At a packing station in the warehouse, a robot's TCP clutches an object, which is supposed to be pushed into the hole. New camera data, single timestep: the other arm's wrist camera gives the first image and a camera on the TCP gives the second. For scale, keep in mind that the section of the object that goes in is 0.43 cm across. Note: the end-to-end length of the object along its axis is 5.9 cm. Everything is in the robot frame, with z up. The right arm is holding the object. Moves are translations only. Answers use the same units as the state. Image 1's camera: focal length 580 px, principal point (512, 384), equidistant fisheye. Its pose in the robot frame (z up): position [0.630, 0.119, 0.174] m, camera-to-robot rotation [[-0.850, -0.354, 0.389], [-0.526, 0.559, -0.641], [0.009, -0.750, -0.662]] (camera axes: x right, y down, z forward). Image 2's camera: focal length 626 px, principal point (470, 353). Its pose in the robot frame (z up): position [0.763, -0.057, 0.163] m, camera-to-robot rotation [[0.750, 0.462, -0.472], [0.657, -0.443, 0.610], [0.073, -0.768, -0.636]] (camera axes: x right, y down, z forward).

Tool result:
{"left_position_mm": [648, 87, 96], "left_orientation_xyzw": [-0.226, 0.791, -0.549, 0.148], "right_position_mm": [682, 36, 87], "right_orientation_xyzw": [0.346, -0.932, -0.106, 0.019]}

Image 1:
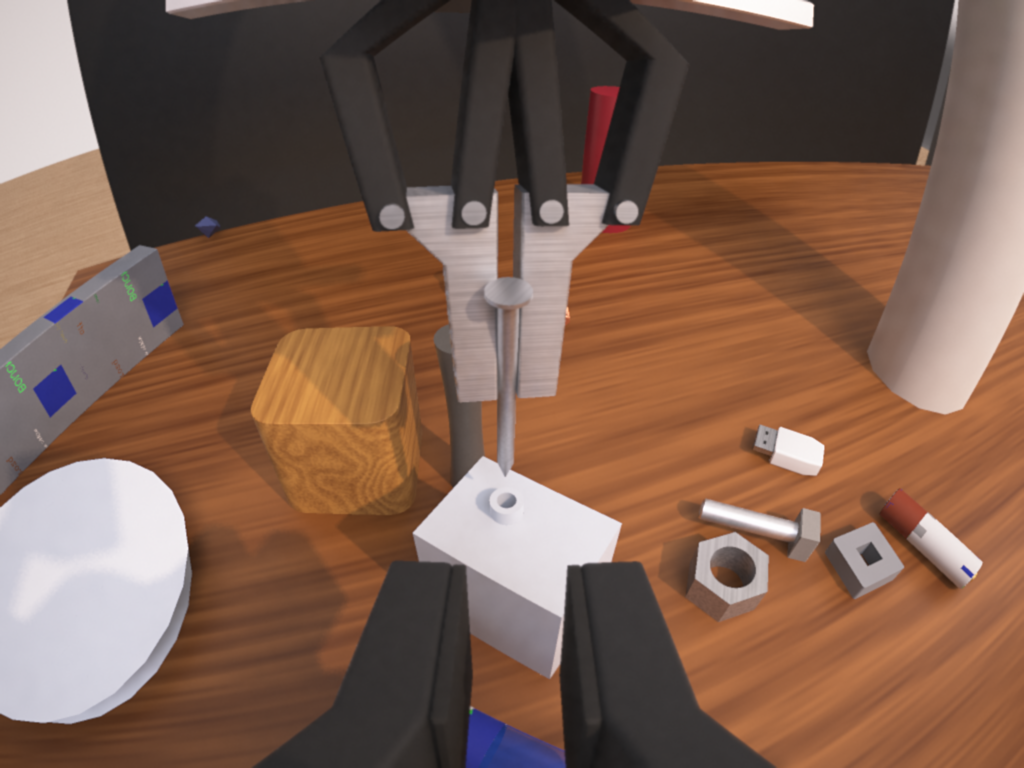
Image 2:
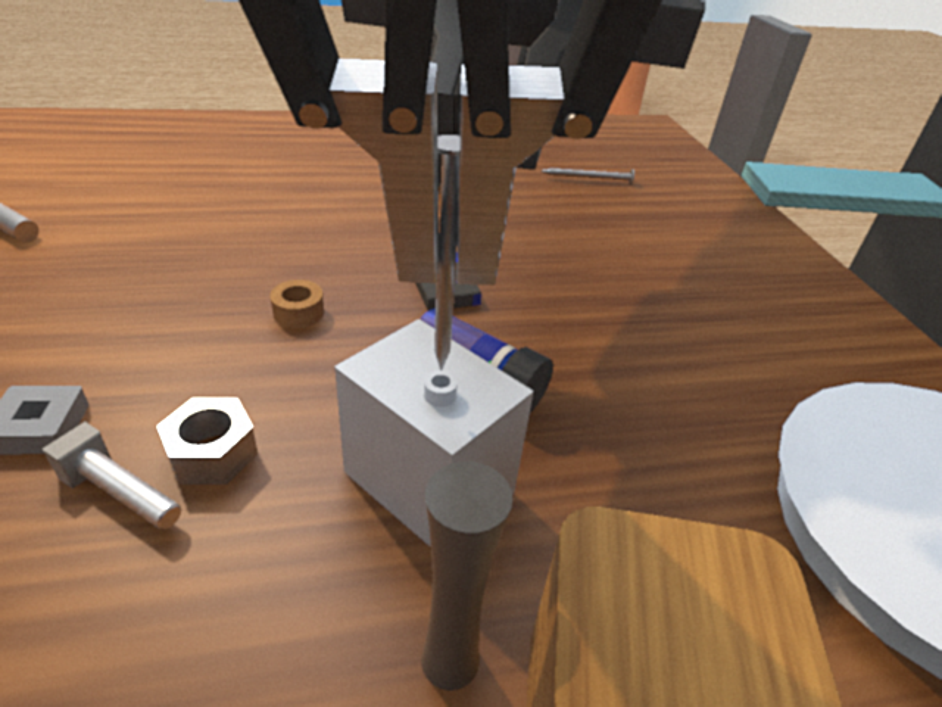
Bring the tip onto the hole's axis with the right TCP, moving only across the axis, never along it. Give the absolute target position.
[680, 38, 87]
